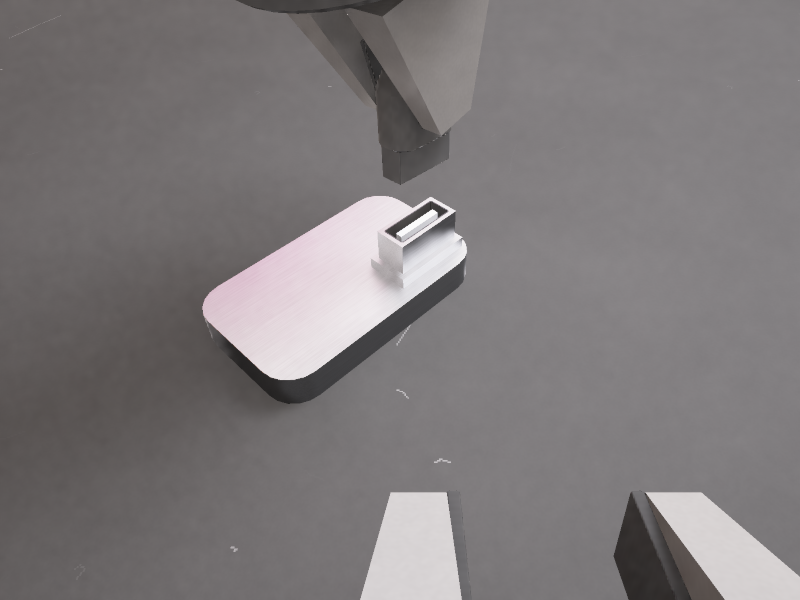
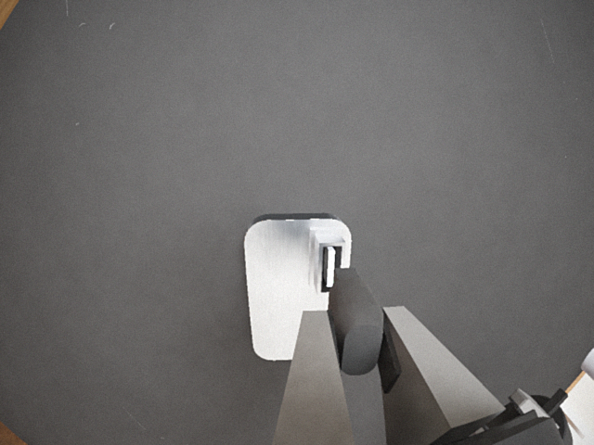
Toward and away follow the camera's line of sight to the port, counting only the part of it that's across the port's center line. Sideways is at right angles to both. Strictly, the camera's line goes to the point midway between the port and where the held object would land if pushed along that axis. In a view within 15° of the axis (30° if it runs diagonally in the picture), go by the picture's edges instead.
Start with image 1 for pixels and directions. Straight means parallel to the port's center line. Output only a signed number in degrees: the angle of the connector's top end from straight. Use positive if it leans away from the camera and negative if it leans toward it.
5
